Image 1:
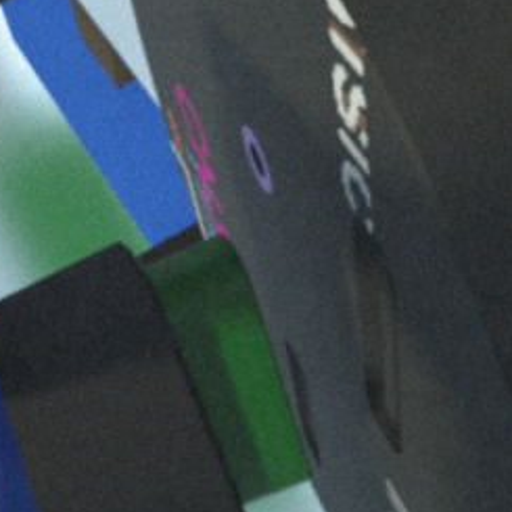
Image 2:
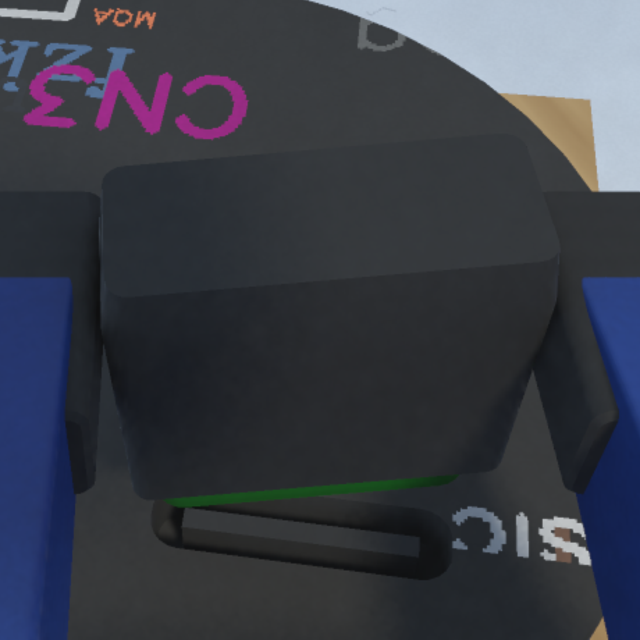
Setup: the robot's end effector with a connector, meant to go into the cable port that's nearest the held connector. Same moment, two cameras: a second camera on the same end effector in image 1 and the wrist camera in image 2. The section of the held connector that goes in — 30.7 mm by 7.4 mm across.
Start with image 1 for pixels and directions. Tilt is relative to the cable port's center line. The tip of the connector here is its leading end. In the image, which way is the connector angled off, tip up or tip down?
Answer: Tip up
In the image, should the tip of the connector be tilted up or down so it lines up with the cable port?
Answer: down
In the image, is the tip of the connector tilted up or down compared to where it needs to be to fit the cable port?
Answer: up
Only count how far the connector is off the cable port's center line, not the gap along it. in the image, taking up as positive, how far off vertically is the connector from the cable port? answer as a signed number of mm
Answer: +2.3 mm
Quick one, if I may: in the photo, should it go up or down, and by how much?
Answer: Down, 2.3 mm
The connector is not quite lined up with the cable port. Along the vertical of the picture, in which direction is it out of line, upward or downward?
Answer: Upward
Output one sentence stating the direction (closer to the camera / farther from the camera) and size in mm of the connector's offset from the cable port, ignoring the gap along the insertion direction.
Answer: The connector is 1.4 mm farther from the camera.
